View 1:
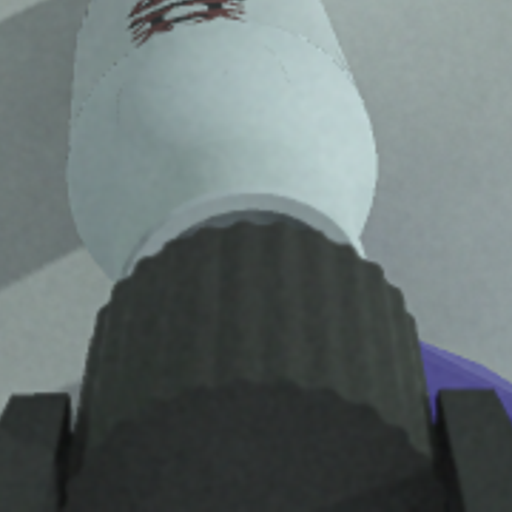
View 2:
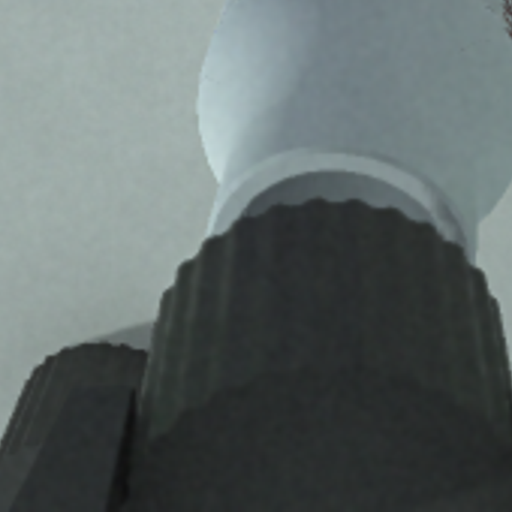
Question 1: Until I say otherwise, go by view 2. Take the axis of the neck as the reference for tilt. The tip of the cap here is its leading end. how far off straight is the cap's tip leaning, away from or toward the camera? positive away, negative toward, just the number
+3°
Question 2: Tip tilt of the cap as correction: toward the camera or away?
As correction, the tip should be tilted 3° toward the camera.
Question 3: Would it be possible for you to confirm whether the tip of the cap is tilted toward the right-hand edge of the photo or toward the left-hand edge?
It is tilted toward the left-hand edge.
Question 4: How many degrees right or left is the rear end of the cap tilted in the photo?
6° right.
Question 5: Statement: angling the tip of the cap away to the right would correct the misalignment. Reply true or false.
true
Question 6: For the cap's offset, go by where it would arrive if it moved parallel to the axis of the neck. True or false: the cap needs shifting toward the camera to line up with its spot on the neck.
True
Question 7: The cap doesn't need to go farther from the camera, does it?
No, it doesn't.
